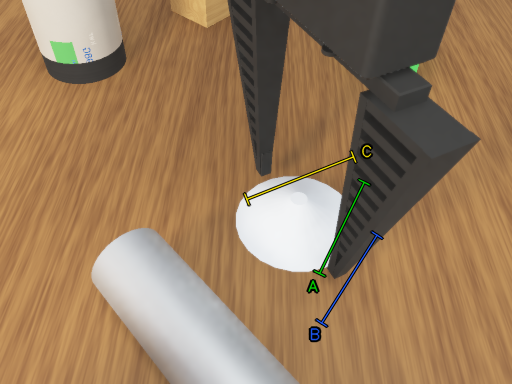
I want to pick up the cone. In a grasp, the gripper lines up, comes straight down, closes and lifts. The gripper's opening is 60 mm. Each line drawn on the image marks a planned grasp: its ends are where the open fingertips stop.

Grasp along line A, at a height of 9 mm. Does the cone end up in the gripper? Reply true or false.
false
